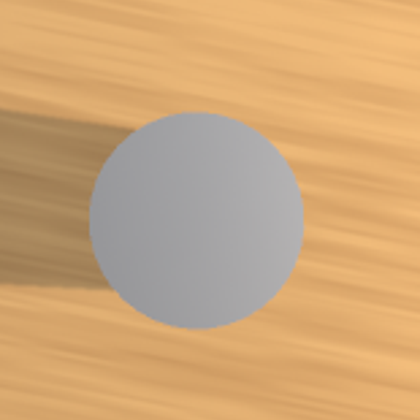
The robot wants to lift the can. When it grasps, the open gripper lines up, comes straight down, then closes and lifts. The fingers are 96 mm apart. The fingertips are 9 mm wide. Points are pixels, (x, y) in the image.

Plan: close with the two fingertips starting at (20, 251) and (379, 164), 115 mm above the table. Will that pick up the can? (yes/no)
yes
